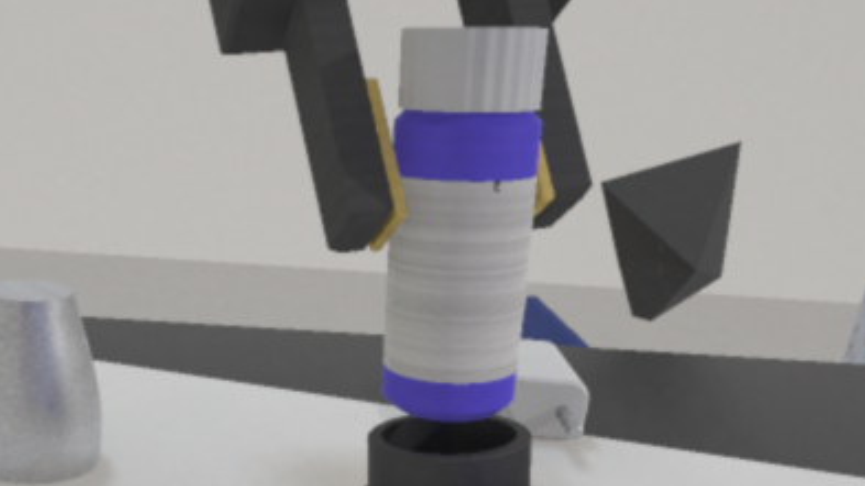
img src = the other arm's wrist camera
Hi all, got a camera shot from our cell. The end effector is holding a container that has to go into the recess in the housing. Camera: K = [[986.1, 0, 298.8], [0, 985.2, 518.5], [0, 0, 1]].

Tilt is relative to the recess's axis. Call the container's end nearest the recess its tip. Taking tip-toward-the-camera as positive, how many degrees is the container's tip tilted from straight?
-2.9 degrees
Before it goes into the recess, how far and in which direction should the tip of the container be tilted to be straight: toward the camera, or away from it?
2.9° toward the camera
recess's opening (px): (448, 433)
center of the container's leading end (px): (446, 402)
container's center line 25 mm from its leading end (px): (456, 270)
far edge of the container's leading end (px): (447, 386)
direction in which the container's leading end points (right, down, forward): [0.00, 0.90, 0.43]
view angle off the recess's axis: 72.6°
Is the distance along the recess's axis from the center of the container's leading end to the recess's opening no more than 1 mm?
no
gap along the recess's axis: 6 mm
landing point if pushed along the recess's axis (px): (446, 433)
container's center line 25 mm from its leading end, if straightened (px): (447, 269)
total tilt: 4.6°
